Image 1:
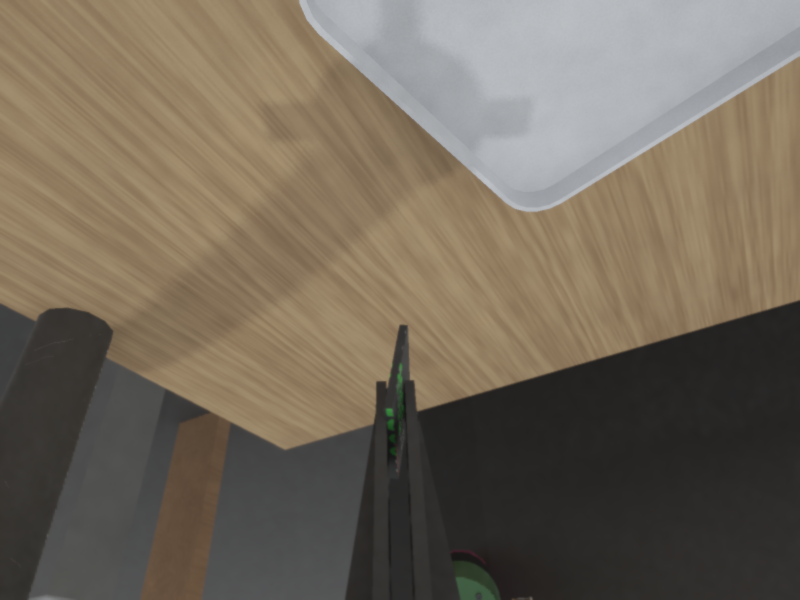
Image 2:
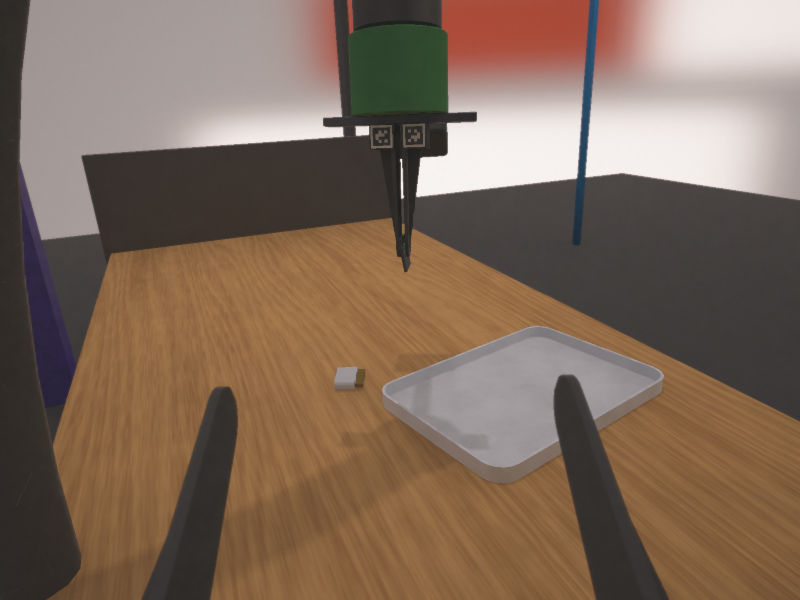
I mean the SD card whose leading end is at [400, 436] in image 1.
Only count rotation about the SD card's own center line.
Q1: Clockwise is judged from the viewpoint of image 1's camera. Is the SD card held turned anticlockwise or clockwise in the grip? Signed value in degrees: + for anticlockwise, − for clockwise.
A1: -10.1
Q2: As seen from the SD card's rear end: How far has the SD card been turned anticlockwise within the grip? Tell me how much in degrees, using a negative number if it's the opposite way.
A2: -10.1
